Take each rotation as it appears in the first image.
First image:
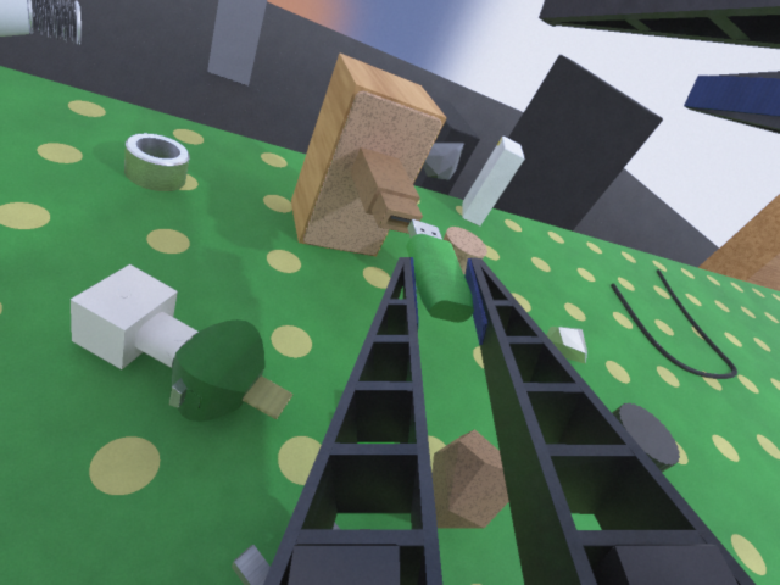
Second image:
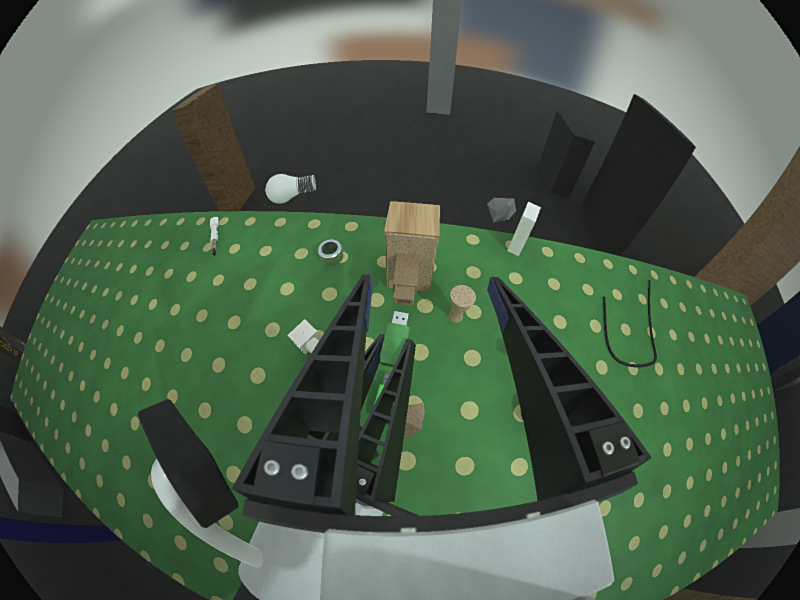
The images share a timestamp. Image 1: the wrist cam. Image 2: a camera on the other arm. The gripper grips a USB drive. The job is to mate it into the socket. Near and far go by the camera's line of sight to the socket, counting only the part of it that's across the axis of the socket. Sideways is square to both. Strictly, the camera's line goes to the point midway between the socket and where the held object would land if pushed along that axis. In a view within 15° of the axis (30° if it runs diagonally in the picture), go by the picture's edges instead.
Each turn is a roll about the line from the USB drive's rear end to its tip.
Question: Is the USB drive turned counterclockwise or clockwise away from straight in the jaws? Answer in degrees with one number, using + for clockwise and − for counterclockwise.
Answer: 25
